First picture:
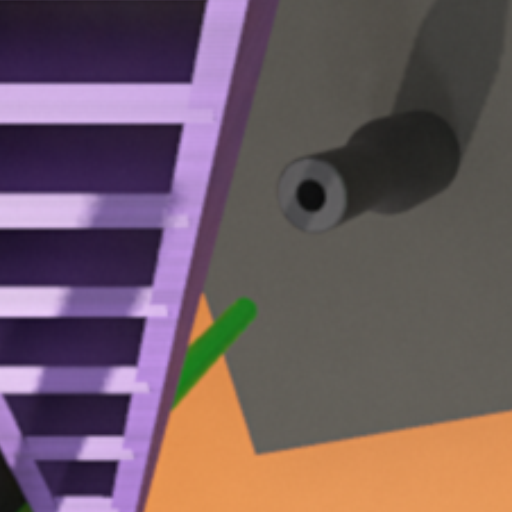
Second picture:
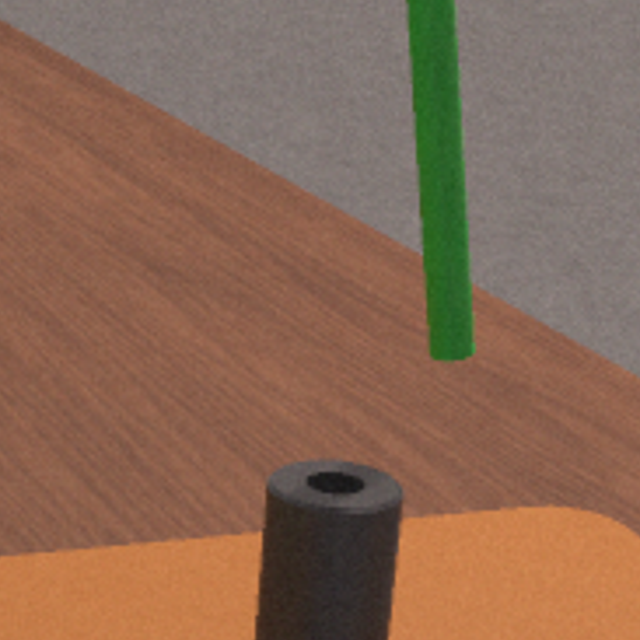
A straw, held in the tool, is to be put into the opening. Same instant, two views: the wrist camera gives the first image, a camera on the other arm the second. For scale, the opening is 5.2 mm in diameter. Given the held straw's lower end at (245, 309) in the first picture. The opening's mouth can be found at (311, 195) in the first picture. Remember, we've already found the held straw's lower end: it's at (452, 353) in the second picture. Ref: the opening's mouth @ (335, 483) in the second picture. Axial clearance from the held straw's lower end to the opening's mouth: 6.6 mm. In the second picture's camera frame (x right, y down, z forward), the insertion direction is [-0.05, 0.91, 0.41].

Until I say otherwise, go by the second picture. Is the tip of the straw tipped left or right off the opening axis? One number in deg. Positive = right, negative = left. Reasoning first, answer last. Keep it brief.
Tip at (452, 353)
20 mm back along its center line: (439, 137)
If it were straight, that would be at (476, 136)
The difference has a component of 37.4 px left
At about 11.49 px/mm, that's 37.4 / 11.49 = 3.3 mm
Its back end leans asin(3.3 / 20) = 9° that way, so its tip points right
Answer: 9
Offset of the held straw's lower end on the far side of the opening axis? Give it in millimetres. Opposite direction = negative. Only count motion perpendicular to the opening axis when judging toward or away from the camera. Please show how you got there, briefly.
The second picture: tip at (452, 353), opening at (335, 483)
The first picture: tip at (245, 309), opening at (311, 195)
Let g be the gap along the axis, d the offset away from the second picture's camera, and s the offset to the right in the second picture
s ≈ 9.0 mm
In the second picture it looks 12.7 mm out along the axis: 0.93 g + 0.37 d - 0.01 s = 12.7
In the first picture it looks 12.8 mm across the axis (down is positive): 0.91 d - 0.41 s = 12.8
Solving: g = 6.5 mm, d = 18.1 mm
Answer: 18.1
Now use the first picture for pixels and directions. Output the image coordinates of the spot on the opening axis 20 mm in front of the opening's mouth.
(268, 211)
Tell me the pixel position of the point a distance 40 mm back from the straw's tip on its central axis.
(184, 373)
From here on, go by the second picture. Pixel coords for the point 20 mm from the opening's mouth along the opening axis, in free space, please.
(356, 257)
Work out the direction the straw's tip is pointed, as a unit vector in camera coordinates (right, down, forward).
[0.11, 0.91, 0.40]
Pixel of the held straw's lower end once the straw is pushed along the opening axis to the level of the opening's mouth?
(444, 421)
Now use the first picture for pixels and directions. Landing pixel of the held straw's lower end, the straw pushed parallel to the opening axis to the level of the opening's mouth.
(259, 301)
